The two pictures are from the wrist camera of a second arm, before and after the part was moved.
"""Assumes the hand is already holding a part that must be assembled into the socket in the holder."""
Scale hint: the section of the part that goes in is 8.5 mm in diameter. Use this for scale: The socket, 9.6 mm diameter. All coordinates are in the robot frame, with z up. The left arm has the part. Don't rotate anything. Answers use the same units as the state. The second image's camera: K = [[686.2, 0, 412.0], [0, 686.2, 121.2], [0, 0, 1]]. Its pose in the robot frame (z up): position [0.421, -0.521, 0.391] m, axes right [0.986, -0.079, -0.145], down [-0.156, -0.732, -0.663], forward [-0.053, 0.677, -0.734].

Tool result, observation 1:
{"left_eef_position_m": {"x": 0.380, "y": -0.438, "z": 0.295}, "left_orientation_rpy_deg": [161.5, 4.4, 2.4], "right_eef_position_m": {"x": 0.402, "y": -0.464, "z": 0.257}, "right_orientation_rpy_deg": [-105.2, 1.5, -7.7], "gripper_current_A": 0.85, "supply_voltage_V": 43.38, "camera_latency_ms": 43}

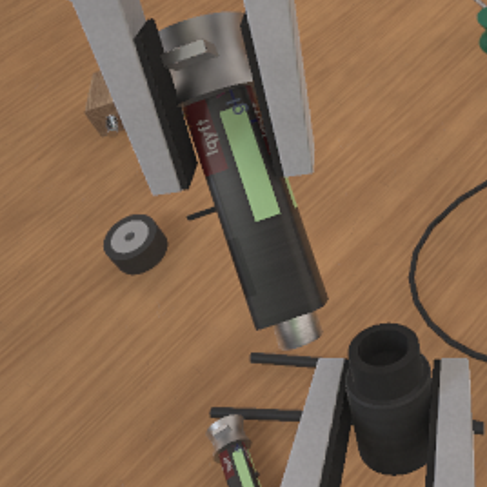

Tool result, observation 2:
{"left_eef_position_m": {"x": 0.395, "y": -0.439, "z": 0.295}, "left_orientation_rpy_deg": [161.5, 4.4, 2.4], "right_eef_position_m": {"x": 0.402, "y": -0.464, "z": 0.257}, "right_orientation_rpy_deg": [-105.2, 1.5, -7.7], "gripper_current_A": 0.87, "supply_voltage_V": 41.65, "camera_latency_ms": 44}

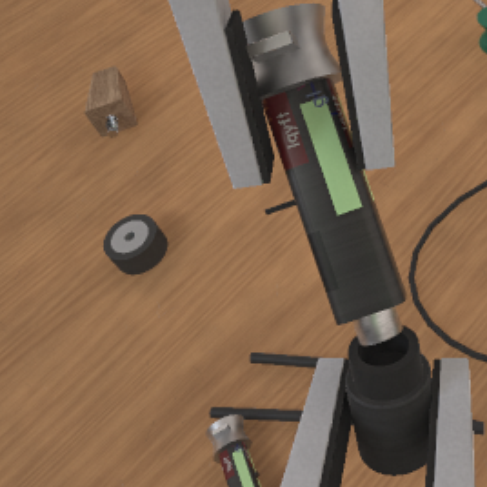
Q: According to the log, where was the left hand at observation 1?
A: {"x": 0.380, "y": -0.438, "z": 0.295}

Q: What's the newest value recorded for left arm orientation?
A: [161.5, 4.4, 2.4]

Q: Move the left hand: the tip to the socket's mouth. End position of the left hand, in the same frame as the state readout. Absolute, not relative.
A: {"x": 0.395, "y": -0.440, "z": 0.293}
